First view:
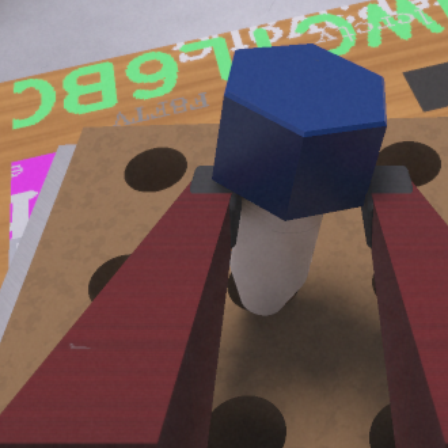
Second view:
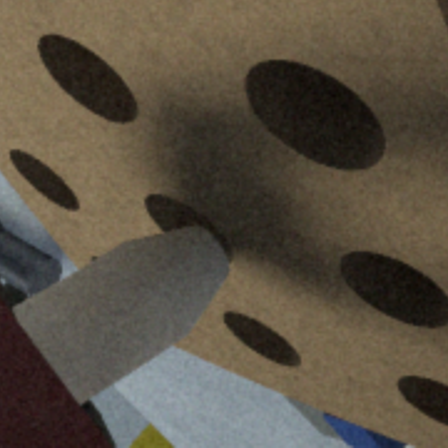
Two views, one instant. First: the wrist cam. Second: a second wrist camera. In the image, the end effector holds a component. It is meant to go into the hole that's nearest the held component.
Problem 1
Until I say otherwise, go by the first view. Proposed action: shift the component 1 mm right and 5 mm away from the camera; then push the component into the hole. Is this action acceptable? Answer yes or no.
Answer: No. Swing the component's back end 17.6° left and 4.8° toward the camera, pivoting on its leading end. Then make that move, and guide it straight in.
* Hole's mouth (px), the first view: (263, 281)
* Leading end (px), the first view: (262, 299)
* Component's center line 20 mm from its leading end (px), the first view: (281, 211)
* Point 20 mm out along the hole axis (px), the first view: (247, 206)
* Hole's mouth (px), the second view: (188, 229)
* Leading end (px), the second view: (209, 252)
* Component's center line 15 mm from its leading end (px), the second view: (100, 323)
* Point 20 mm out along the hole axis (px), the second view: (79, 360)
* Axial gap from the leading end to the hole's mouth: 2 mm
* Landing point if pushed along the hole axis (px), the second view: (220, 237)
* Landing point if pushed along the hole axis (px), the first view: (263, 307)
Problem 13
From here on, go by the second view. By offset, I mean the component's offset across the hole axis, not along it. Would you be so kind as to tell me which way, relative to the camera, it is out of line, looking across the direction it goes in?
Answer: Toward the camera
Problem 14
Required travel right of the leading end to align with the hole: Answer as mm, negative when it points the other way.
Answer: -4
